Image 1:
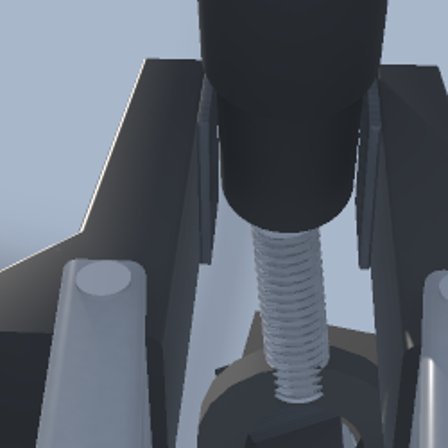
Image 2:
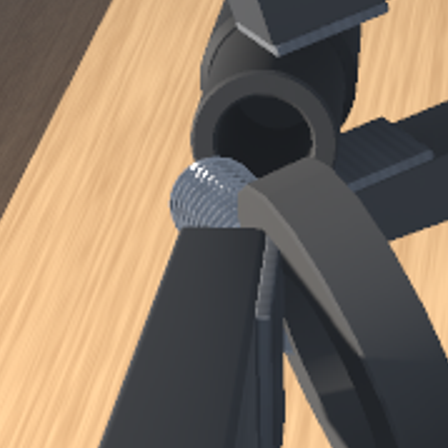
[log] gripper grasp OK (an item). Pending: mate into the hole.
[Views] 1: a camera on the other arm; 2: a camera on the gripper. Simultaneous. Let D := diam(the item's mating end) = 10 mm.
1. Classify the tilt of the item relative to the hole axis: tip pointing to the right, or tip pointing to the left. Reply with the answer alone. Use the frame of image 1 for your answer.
left

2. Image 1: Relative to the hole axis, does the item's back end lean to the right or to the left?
right

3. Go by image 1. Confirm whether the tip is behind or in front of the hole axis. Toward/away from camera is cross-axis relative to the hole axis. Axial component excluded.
behind

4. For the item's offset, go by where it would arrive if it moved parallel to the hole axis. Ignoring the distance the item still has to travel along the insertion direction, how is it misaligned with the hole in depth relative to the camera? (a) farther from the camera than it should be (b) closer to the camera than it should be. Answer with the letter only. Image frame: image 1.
a

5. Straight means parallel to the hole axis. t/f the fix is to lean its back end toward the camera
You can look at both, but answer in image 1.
false

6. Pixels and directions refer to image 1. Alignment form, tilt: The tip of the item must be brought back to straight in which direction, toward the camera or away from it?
The tip must be brought back 22° toward the camera.
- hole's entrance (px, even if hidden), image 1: (287, 180)
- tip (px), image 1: (284, 216)
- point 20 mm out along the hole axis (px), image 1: (285, 264)
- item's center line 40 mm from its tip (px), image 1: (303, 427)
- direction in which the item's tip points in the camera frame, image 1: [-0.09, -0.85, -0.52]
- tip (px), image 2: (211, 199)
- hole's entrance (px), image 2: (264, 143)
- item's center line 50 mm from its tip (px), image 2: (393, 397)
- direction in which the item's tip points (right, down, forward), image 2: [-0.36, -0.44, 0.82]
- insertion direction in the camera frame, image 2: [0.04, -0.49, 0.87]
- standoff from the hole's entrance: 14.7 mm
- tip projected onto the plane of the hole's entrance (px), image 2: (225, 152)
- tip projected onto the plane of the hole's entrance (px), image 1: (285, 151)

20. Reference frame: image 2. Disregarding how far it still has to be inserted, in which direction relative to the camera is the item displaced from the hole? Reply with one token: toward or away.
away

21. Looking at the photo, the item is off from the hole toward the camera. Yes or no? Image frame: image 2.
No
